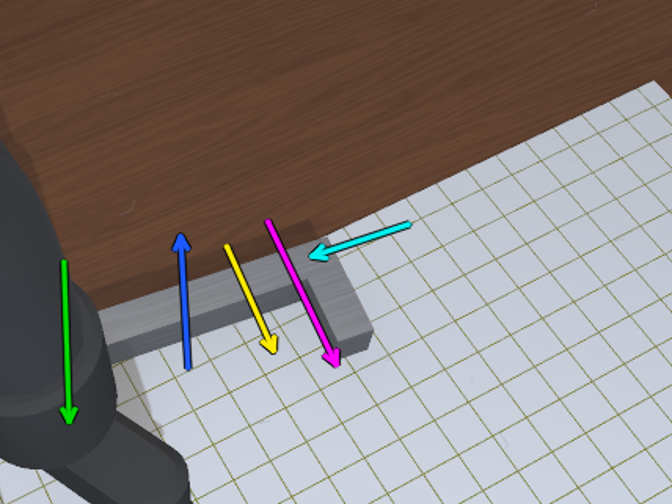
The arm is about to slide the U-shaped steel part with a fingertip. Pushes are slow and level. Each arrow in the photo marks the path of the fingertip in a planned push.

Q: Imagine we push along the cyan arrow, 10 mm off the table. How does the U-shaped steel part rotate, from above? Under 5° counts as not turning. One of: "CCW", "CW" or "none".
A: none
